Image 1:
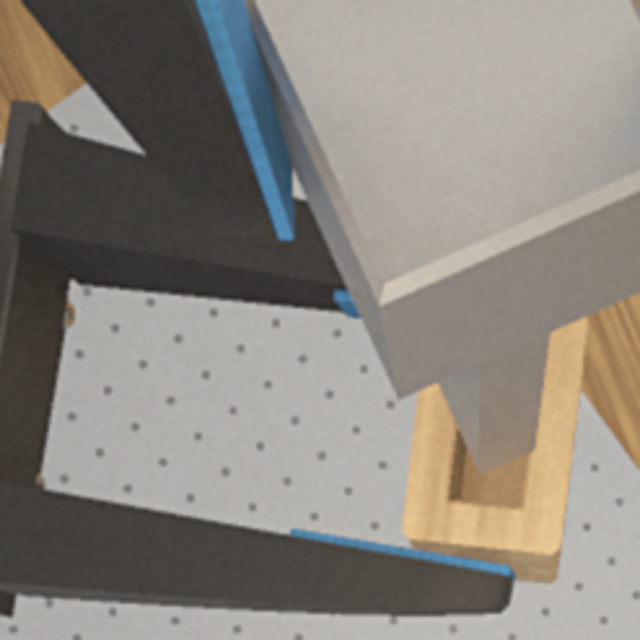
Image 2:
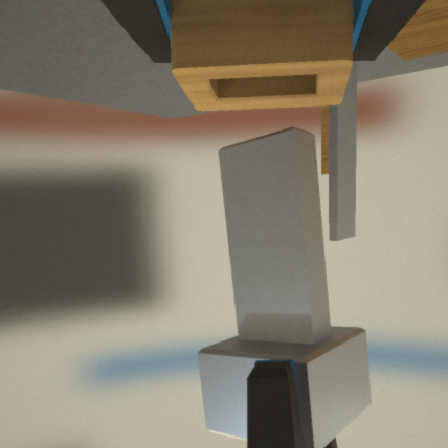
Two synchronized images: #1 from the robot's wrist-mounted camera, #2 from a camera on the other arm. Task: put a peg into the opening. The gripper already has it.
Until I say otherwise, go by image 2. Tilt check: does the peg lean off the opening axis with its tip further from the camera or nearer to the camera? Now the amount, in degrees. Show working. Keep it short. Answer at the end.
If it were straight, the peg would be seen about 74° from end-on
It's seen about 77° from end-on
Its rear end leans 77 - 74 = 3° further from the camera, so its tip points nearer to the camera
So: 3° nearer
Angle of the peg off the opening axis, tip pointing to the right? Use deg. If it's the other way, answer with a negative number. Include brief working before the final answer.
Tip at [264, 139]
50 mm back along its center line: [285, 351]
If it were straight, that would be at [266, 354]
The difference has a component of 18.7 px to the right
At about 4.15 px/mm, that's 18.7 / 4.15 = 4.5 mm
Its rear end leans asin(4.5 / 50) = 5° that way, so its tip points to the left
So: -5
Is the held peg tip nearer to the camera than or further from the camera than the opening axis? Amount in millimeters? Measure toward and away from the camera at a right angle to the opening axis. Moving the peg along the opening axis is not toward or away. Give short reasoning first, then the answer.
Image 2: tip at [264, 139], opening at [264, 88]
Image 1: tip at [477, 399], opening at [494, 426]
Let g be the gap along the axis, d the offset away from image 2's camera, and s the offset to the right in image 2
s ≈ 0.0 mm
In image 2 it looks 10.6 mm out along the axis: 0.93 g + 0.37 d = 10.6
In image 1 it looks -1.8 mm across the axis (right is positive): 0.94 d + 0.35 s = -1.8
Solving: g = 12.2 mm, d = -1.9 mm
So: 1.9 mm nearer
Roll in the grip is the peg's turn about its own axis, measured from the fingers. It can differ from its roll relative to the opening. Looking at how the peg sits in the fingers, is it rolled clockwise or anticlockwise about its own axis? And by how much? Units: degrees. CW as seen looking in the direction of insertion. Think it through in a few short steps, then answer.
Across its tip, its midline runs from [231, 149] to [301, 129]
Square in the fingers, that would run from [224, 146] to [307, 132]
So it's rolled about 23° anticlockwise
So: 23° anticlockwise
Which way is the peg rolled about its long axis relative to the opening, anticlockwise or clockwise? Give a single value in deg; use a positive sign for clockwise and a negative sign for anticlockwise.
-31
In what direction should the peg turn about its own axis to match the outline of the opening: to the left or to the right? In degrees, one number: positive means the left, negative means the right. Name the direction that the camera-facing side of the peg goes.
-31
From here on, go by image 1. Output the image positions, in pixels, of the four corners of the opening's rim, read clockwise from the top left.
[466, 344], [540, 351], [521, 507], [448, 499]
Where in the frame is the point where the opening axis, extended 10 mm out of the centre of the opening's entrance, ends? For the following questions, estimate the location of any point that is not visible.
[490, 405]
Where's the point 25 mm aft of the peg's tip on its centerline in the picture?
[475, 315]
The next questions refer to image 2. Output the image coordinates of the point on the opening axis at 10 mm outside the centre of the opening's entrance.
[264, 132]
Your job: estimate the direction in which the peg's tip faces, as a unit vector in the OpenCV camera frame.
[-0.10, -0.99, -0.11]
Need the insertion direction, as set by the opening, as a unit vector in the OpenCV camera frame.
[-0.01, -1.00, -0.08]
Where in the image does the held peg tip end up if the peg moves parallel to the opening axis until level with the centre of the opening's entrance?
[264, 85]
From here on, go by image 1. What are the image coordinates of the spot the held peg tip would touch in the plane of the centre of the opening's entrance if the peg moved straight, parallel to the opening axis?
[482, 424]
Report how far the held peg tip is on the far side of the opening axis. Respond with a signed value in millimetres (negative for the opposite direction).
+0.7
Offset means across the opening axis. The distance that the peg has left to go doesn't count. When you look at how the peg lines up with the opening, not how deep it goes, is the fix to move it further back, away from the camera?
No
